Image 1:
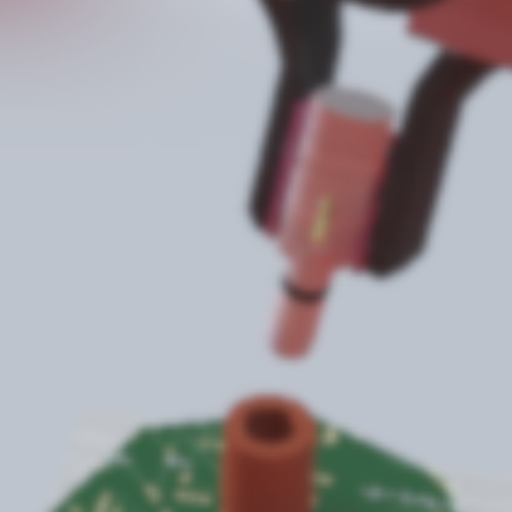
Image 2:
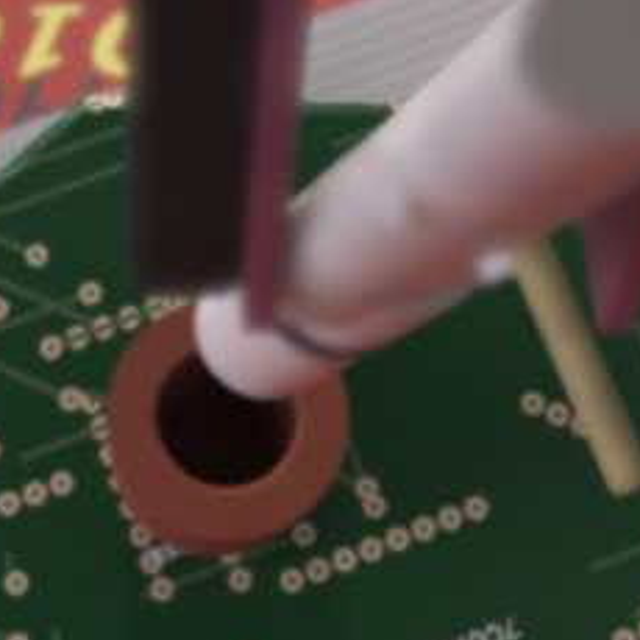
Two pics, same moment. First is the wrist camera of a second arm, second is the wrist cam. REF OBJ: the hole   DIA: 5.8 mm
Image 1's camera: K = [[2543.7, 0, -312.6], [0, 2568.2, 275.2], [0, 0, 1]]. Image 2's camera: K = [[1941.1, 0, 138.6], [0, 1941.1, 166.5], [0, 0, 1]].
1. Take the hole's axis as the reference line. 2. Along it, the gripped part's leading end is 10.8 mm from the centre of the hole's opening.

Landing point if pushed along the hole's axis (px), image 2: (248, 369)
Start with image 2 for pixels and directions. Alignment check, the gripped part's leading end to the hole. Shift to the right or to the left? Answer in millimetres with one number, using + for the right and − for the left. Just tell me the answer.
-0.9
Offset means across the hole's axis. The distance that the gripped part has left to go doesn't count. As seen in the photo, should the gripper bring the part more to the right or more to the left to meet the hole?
It should bring it more to the left.
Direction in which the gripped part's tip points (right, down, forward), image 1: [-0.02, 0.69, 0.72]
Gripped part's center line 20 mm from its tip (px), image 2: (449, 193)
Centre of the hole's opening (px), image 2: (227, 416)
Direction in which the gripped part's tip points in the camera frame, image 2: [-0.18, 0.25, 0.95]
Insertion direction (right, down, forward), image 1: [0.13, 0.76, 0.64]
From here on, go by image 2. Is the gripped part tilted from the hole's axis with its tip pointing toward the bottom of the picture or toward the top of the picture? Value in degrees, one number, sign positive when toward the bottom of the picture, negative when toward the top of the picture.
1
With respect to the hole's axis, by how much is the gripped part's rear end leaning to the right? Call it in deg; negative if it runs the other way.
10
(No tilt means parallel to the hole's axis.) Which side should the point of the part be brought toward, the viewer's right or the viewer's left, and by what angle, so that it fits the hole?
The viewer's right, 10°
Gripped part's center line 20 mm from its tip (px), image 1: (326, 209)
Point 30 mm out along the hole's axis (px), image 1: (275, 209)
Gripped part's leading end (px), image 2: (264, 328)
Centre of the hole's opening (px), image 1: (269, 424)
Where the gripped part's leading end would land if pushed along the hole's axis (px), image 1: (286, 417)
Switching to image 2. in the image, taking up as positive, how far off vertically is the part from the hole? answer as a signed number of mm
+1.9 mm
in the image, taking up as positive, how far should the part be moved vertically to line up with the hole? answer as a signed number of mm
-1.9 mm
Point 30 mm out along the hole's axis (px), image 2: (277, 284)
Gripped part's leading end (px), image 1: (288, 343)
